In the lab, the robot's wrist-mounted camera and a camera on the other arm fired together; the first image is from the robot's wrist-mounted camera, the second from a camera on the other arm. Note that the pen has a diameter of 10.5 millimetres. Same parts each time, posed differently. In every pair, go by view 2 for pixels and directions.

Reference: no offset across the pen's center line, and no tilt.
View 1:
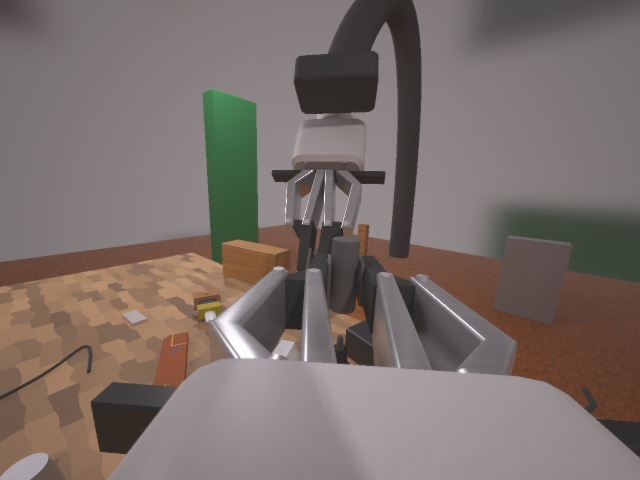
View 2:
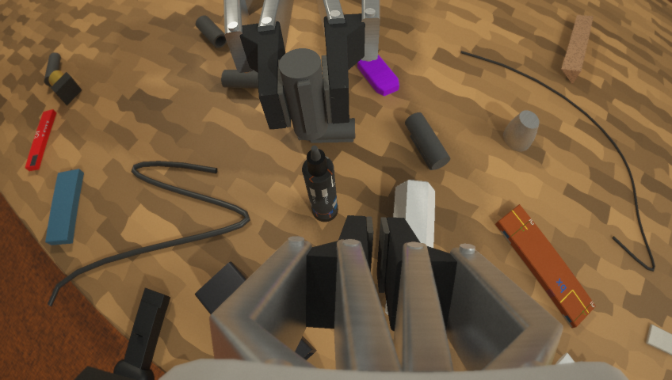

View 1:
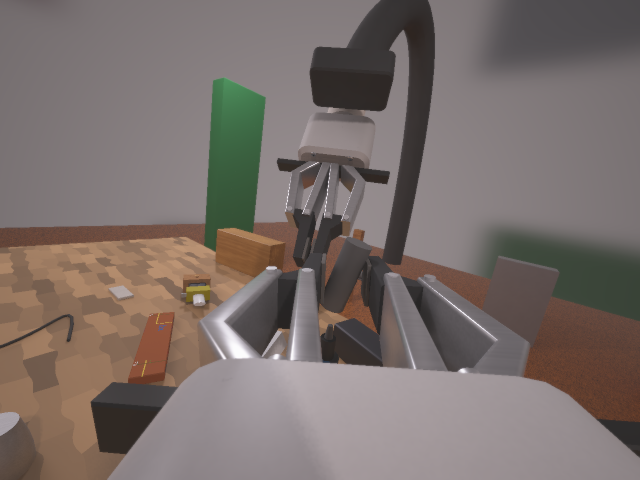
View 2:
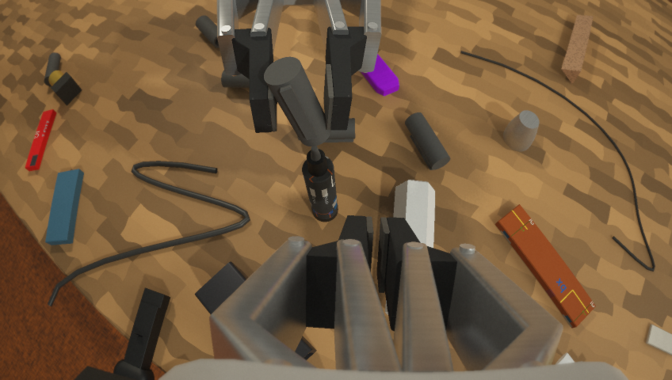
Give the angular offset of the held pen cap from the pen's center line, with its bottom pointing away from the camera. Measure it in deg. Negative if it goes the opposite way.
-6

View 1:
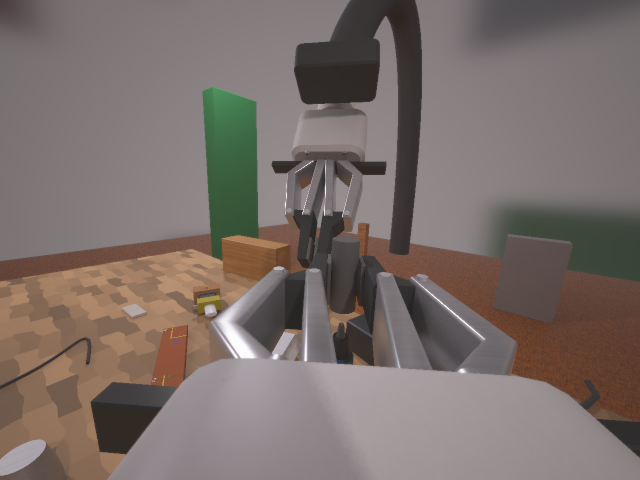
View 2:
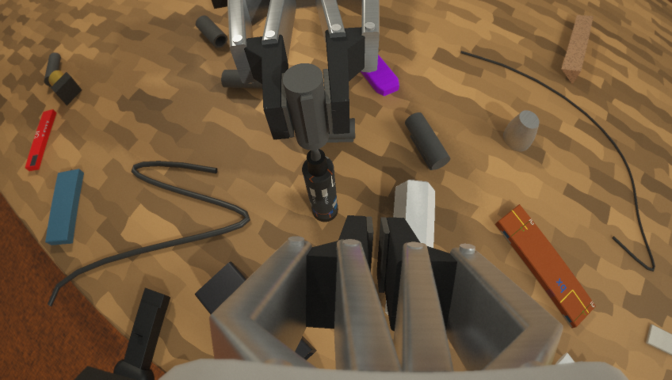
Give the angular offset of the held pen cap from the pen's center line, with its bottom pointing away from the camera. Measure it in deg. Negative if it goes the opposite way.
0
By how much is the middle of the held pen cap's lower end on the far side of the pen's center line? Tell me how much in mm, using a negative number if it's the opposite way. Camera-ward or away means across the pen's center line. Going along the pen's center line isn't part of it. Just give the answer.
0.0

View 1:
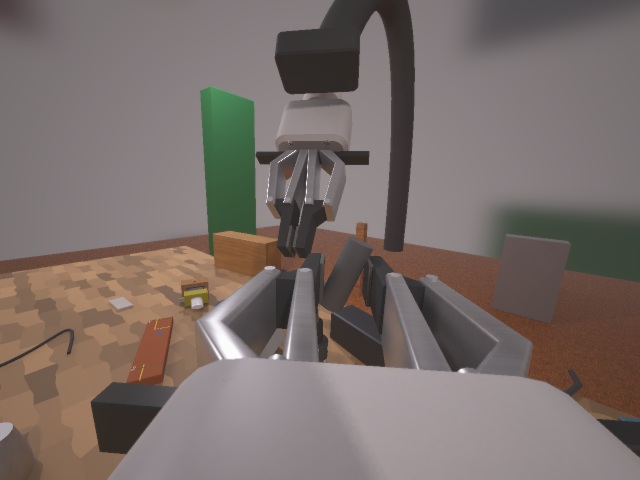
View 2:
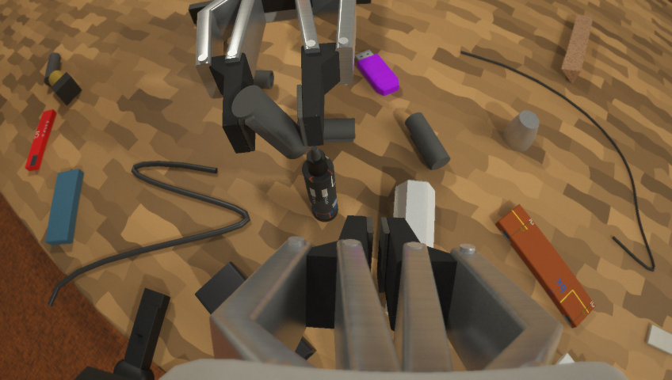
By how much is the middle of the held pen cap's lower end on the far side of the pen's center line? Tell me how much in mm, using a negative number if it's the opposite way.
2.0

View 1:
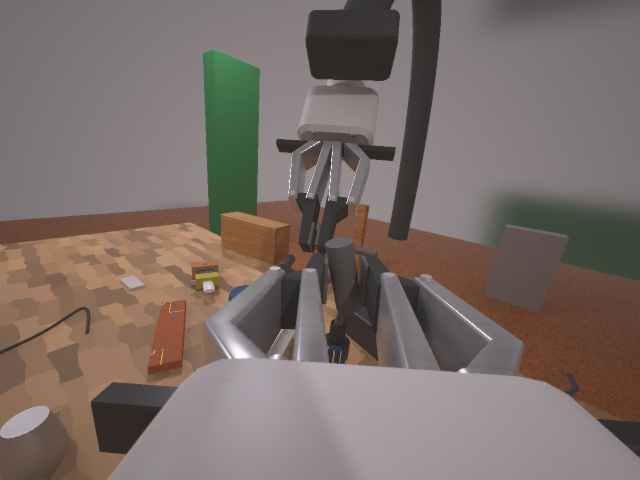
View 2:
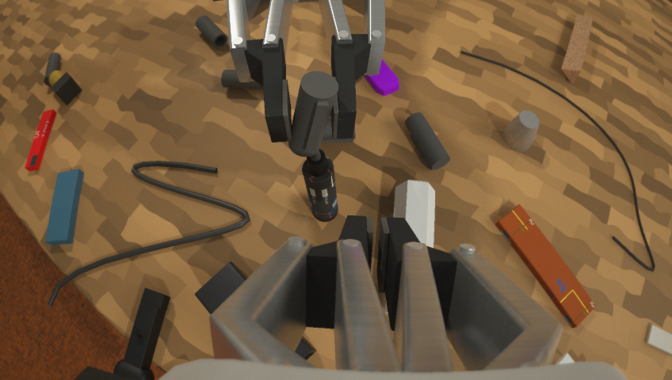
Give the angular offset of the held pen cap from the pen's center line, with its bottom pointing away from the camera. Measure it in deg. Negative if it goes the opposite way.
-2

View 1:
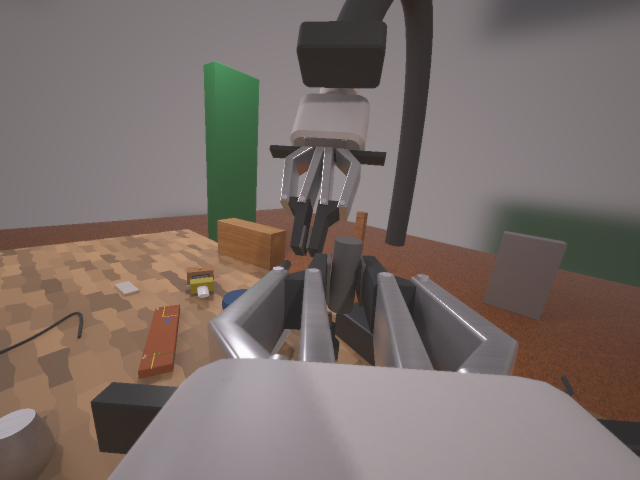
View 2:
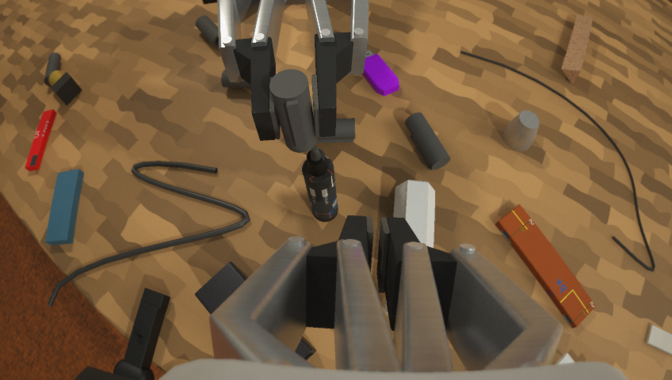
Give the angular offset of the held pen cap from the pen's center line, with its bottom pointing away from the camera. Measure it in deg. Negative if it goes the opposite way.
0
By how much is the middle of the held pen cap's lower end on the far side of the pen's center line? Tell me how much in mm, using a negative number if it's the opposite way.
2.8
